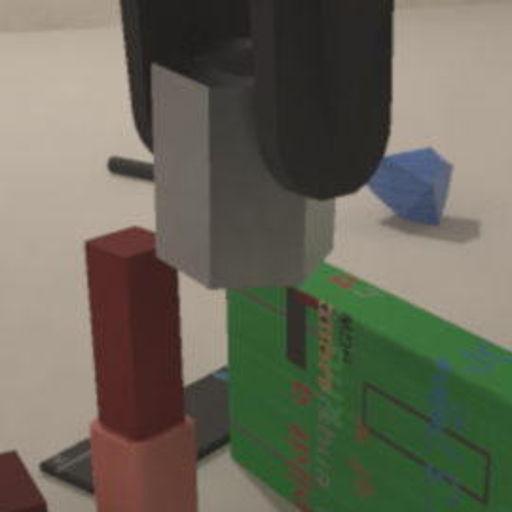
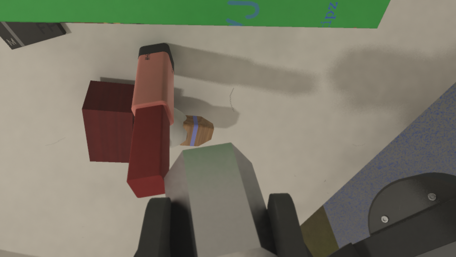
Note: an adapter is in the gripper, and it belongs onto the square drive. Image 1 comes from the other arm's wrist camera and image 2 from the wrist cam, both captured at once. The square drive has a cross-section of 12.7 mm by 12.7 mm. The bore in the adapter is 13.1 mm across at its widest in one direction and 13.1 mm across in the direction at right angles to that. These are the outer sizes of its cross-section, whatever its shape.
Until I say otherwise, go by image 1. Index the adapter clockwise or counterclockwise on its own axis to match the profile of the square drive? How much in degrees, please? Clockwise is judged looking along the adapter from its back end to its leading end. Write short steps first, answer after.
Across its leading end, its midline runs from (182, 273) to (305, 236)
Matched to the square drive, that would run from (187, 277) to (299, 233)
So it's rolled about 7° clockwise
Answer: Counterclockwise, 7°

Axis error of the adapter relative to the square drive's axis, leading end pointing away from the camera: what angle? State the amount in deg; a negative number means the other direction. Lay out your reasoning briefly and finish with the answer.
If it were straight, the adapter would be seen about 70° from end-on
It's seen about 65° from end-on
Its back end leans 70 - 65 = 5° closer to the camera, so its leading end points farther from the camera
Answer: +5

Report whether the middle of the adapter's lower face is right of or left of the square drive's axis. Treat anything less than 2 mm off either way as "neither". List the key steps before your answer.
Leading end at (245, 254), square drive at (130, 240)
Gap along the axis ≈ 1.5 mm
Pushed straight on, it lands at (245, 262)
Its miss has a component of 114.3 px right
Scale that way ≈ 5.55 px/mm
Offset = 114.3 / 5.55 = 20.6 mm
Answer: Right

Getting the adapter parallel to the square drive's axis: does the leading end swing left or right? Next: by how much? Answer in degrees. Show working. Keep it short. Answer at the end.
Leading end at (245, 254)
30 mm back along its center line: (248, 88)
If it were straight, that would be at (242, 83)
The difference has a component of 5.3 px right
At about 6.06 px/mm, that's 5.3 / 6.06 = 0.9 mm
Its back end leans asin(0.9 / 30) = 2° that way, so its leading end points left
Answer: Right, 2°

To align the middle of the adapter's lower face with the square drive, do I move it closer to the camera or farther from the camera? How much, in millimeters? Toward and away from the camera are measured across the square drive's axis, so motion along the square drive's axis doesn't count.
Farther, 13.6 mm

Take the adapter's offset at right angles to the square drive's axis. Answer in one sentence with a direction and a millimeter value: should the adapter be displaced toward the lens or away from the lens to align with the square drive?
It should be displaced 13.6 mm away from the lens.
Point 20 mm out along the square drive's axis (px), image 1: (123, 134)
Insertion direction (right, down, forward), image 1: [0.00, 0.91, 0.41]
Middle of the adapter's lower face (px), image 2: (208, 169)
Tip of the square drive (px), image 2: (148, 187)
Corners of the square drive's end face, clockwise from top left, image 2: (125, 180), (160, 174), (169, 193), (137, 198)
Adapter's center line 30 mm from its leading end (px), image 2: (226, 255)
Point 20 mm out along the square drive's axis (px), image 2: (145, 239)
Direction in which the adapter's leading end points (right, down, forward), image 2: [-0.21, -0.73, 0.65]
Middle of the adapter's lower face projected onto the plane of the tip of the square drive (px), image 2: (208, 166)

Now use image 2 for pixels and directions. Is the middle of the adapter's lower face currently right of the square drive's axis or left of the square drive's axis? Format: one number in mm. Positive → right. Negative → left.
+21.6

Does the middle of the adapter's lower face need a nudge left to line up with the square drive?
Yes
